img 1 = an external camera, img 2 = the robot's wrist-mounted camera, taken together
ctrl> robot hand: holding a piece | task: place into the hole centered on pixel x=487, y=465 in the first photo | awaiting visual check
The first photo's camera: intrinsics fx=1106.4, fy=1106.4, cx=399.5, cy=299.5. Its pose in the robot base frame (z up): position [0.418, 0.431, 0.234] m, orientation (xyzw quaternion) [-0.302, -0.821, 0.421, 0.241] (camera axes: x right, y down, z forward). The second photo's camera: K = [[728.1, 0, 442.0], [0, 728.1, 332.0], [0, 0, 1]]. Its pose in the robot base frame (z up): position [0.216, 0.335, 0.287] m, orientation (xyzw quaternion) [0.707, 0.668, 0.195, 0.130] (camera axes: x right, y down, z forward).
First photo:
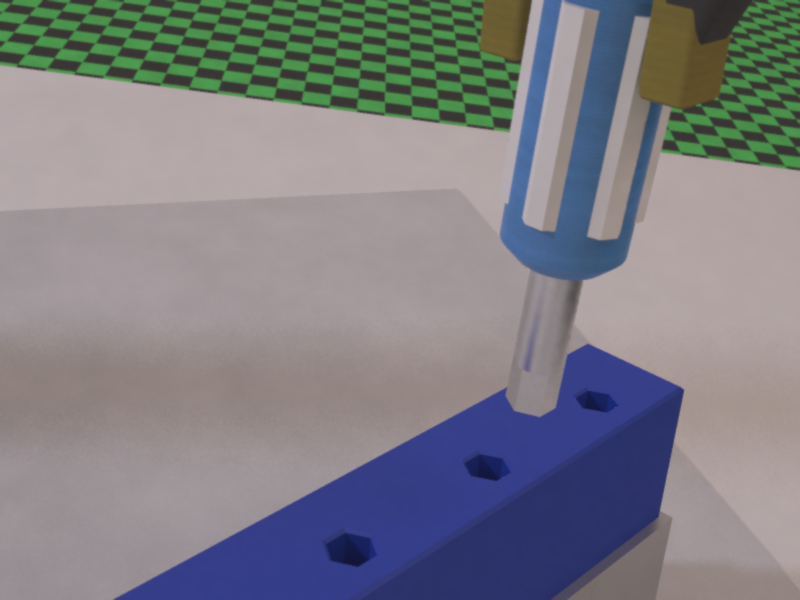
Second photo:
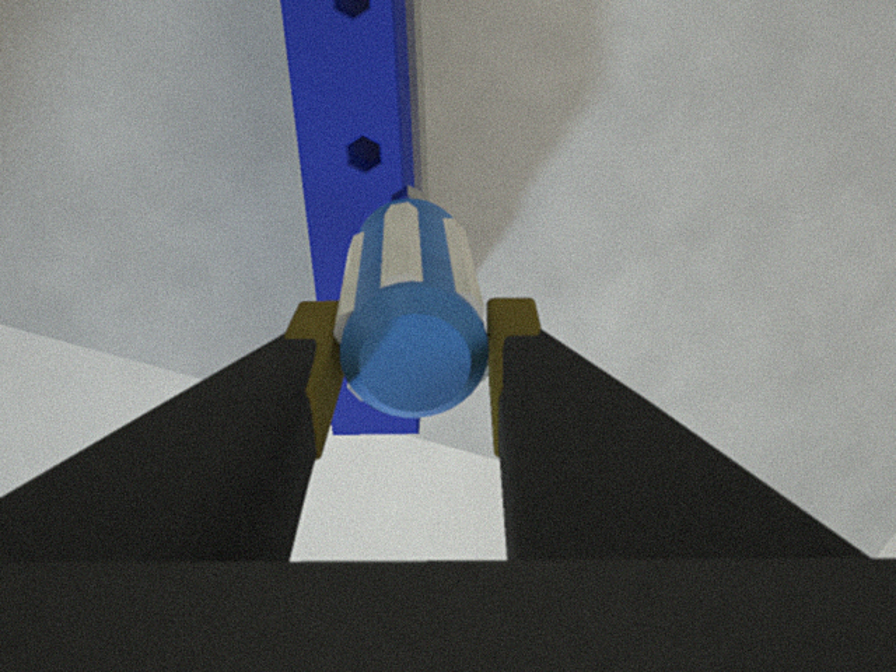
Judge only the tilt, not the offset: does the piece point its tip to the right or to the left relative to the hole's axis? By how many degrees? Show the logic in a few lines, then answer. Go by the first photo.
Tip at (529, 404)
50 mm back along its center line: (579, 163)
If it were straight, that would be at (561, 156)
The difference has a component of 18.5 px to the right
At about 5.96 px/mm, that's 18.5 / 5.96 = 3.1 mm
Its tail end leans asin(3.1 / 50) = 4° that way, so its tip points to the left
Answer: left, 4°
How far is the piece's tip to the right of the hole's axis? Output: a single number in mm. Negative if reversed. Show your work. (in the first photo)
Tip at (529, 404), hole at (487, 465)
Gap along the axis ≈ 24.8 mm
Pushed straight in, it lands at (516, 508)
Its miss has a component of 33.8 px to the right
Scale that way ≈ 4.86 px/mm
Offset = 33.8 / 4.86 = 7.0 mm
Answer: 7.0
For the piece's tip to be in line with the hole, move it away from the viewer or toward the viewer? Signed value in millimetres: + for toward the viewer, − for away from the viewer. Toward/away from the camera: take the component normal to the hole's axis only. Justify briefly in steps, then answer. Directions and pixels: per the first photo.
The first photo: tip at (529, 404), hole at (487, 465)
The second photo: tip at (408, 203), hole at (364, 154)
Let g be the gap along the axis, d the offset away from the first photo's camera, and s the offset to the right in the first photo
s ≈ 7.0 mm
In the first photo it looks 12.4 mm out along the axis: 0.82 g + 0.58 d - 0.01 s = 12.4
In the second photo it looks 15.1 mm across the axis (right is positive): -0.92 d + 0.39 s = 15.1
Solving: g = 24.7 mm, d = -13.4 mm
Answer: -13.4
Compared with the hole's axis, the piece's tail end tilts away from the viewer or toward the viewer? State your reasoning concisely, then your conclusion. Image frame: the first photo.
If it were straight, the piece would be seen about 58° from end-on
It's seen about 56° from end-on
Its tail end leans 58 - 56 = 2° toward the viewer, so its tip points away from the viewer
Answer: toward
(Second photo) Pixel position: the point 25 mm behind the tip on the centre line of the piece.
(409, 235)
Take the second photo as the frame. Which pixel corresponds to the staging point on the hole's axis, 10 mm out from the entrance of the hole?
(359, 163)
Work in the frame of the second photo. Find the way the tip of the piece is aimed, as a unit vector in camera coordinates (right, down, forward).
[-0.05, -0.44, 0.89]
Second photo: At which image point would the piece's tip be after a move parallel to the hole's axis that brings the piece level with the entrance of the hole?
(414, 177)
